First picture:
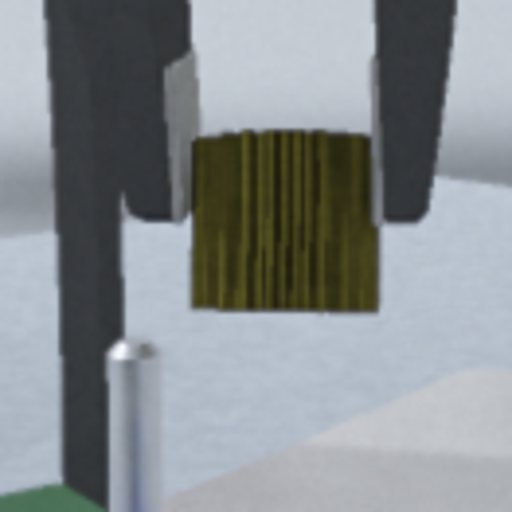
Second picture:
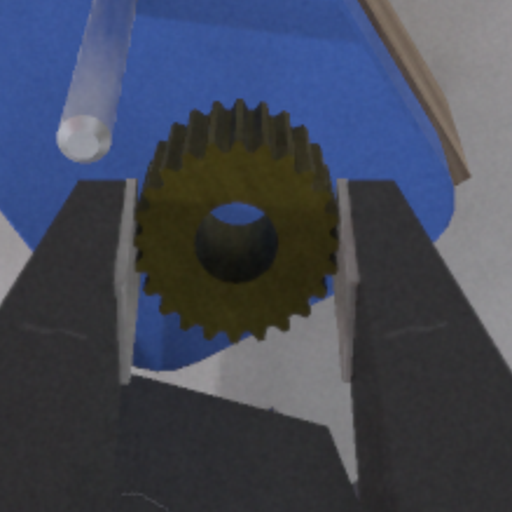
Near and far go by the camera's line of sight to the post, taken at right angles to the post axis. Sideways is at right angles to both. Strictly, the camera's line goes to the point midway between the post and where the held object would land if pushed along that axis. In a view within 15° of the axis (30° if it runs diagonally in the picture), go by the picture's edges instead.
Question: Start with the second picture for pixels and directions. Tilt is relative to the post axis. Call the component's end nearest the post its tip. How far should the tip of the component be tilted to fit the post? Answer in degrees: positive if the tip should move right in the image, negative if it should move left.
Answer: -2°
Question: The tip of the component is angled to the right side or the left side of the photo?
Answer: It is angled to the right side.
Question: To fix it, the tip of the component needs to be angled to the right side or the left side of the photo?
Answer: It needs to be angled to the left side.
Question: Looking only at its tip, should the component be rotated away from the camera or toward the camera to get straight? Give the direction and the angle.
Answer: Toward the camera, 14°
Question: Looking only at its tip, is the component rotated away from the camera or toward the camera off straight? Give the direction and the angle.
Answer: Away from the camera, 14°
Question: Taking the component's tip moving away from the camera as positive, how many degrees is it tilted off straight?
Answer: 14°
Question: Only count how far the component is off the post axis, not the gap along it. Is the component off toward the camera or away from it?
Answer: away
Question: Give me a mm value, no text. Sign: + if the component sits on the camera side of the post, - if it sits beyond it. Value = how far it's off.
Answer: -1.1
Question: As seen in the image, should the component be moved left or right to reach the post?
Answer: Left
